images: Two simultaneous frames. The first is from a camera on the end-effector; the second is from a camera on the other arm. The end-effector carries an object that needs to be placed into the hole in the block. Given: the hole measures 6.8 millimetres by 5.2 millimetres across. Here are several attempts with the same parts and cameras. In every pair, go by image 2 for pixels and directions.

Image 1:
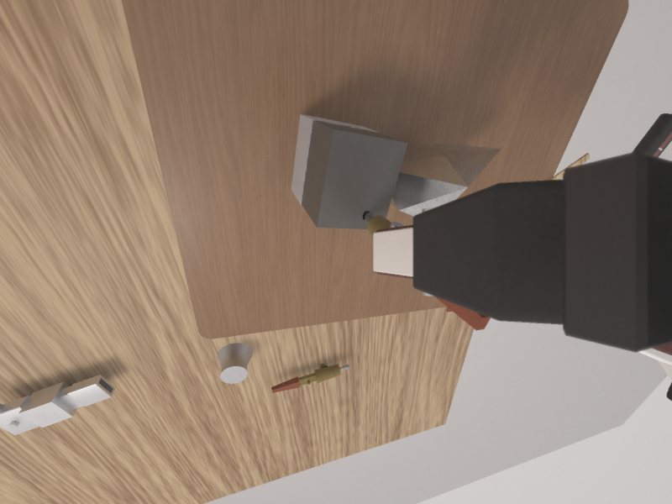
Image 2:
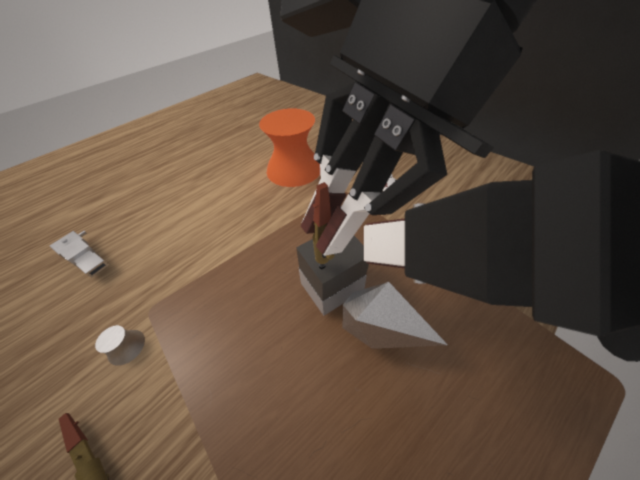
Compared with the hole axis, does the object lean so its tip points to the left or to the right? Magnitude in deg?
0°
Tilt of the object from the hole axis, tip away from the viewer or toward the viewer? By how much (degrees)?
0°
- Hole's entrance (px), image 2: [322, 266]
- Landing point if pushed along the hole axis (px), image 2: [322, 266]
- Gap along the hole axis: 2 mm

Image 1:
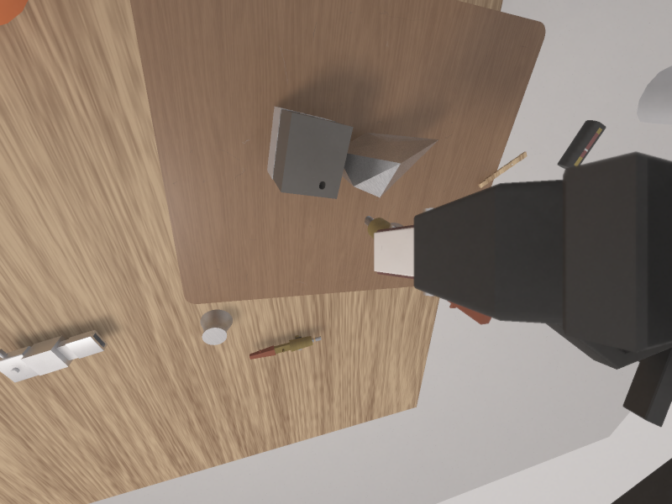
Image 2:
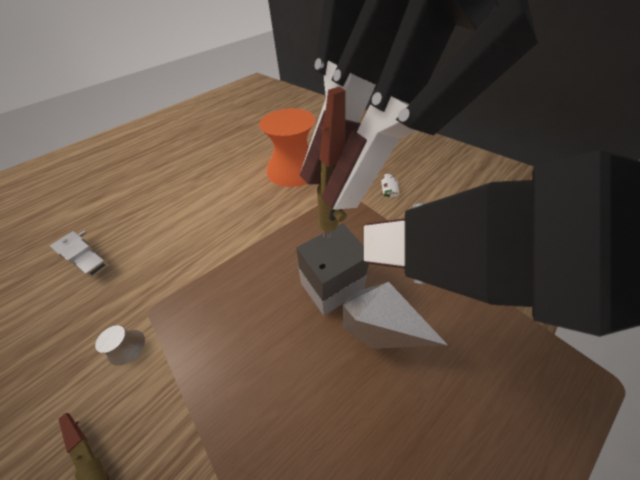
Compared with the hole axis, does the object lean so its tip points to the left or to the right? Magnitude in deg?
Left, 1°
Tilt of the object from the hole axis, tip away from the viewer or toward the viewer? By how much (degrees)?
Toward, 1°
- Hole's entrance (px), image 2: [322, 266]
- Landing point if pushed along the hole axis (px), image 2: [326, 277]
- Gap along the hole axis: 63 mm

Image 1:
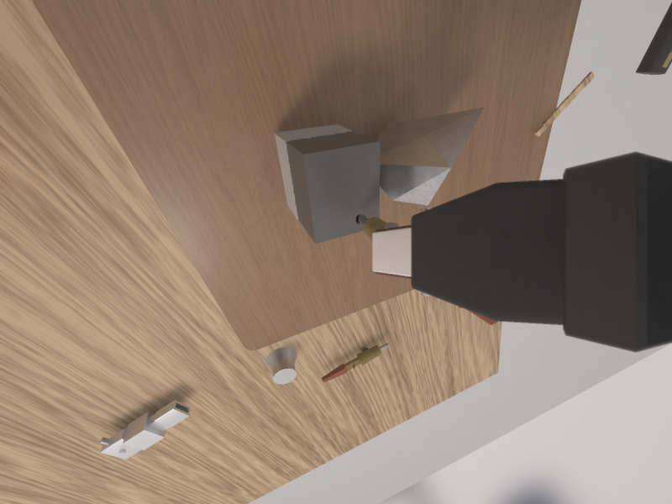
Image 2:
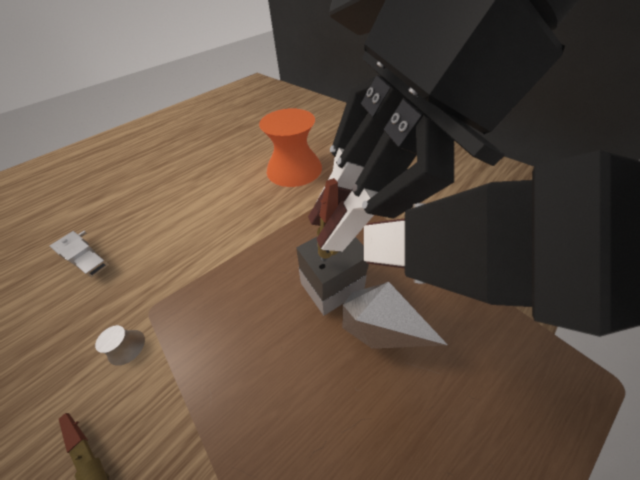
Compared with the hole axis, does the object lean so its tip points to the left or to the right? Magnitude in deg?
Left, 2°
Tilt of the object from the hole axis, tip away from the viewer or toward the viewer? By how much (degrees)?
Away, 3°
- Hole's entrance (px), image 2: [322, 266]
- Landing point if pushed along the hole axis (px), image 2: [324, 263]
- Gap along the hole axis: 7 mm

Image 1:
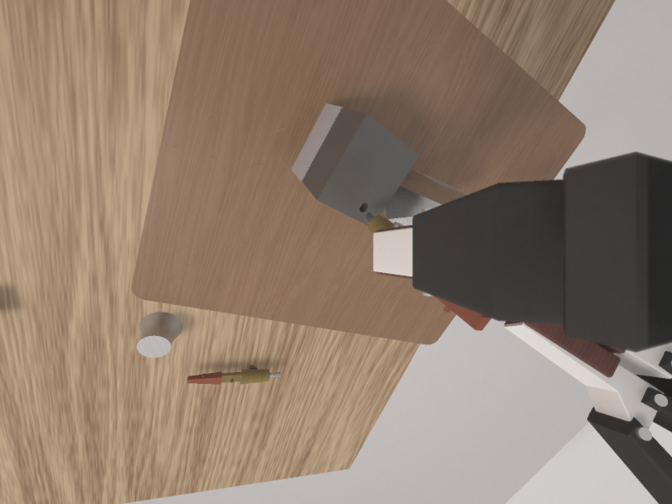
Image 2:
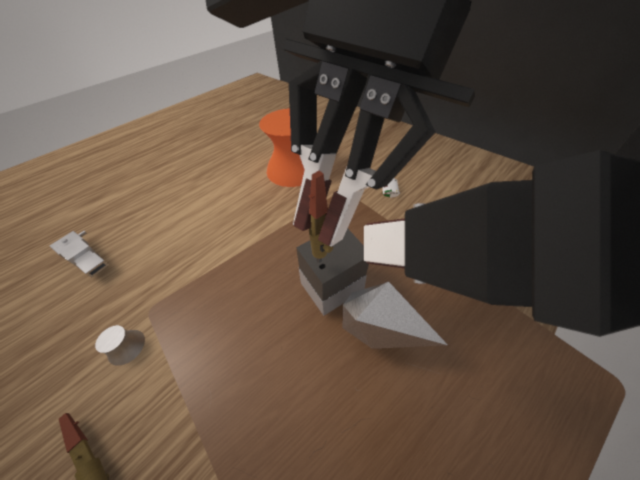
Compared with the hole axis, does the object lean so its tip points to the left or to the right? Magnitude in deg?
0°
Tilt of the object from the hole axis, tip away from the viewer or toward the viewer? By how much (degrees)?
0°
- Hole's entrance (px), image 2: [322, 266]
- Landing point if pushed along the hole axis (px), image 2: [319, 266]
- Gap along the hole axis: 12 mm

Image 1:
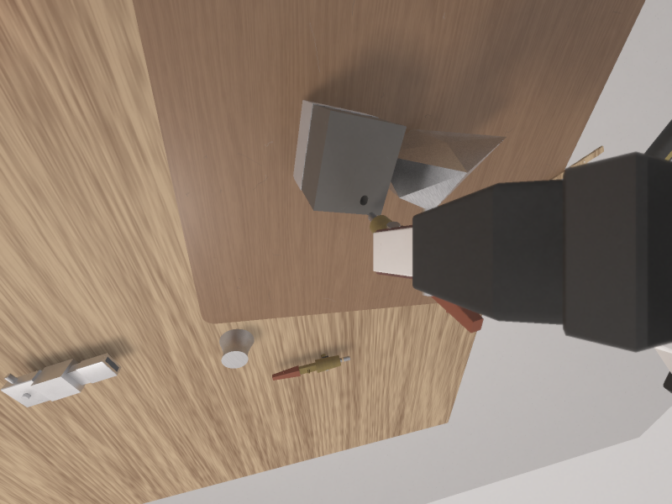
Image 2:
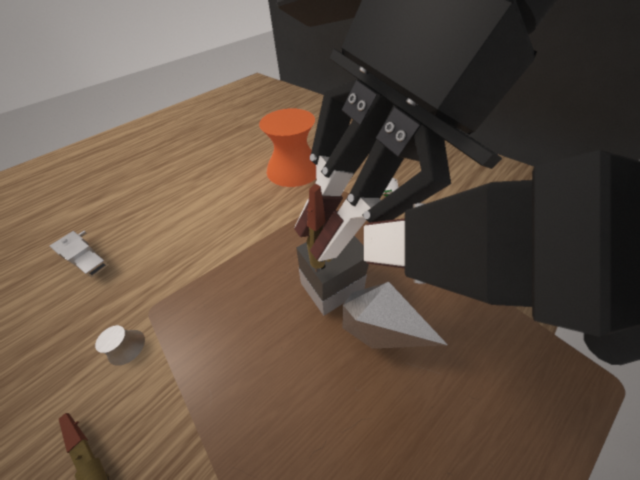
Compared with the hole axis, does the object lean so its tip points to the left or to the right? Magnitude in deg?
0°
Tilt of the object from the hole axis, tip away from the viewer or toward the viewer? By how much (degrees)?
0°
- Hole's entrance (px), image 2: [322, 266]
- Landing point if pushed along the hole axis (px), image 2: [317, 273]
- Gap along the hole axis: 7 mm
